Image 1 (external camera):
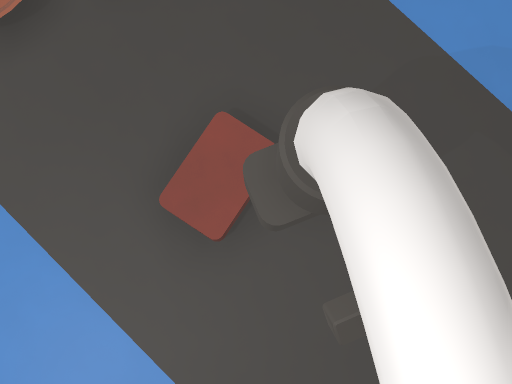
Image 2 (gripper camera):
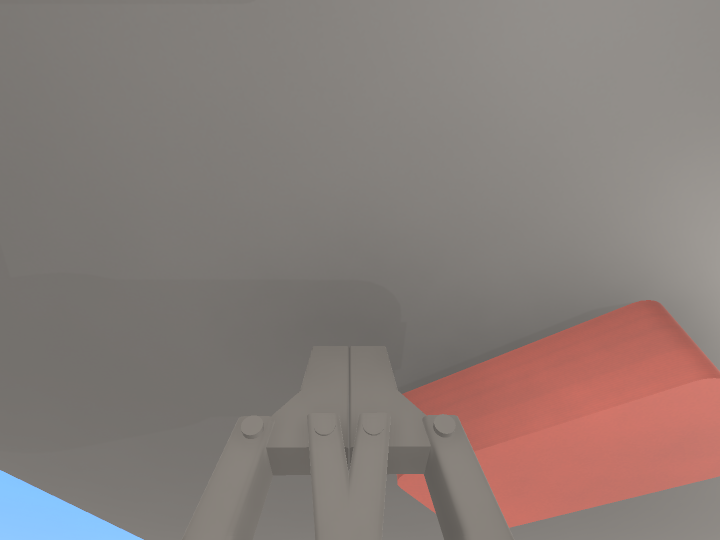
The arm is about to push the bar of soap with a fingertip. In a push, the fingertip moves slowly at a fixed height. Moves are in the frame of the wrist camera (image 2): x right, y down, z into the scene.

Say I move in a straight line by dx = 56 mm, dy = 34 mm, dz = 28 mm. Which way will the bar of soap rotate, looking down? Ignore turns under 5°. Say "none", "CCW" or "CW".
CCW

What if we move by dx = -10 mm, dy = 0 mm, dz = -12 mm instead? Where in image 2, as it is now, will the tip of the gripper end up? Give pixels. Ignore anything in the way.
[304, 372]
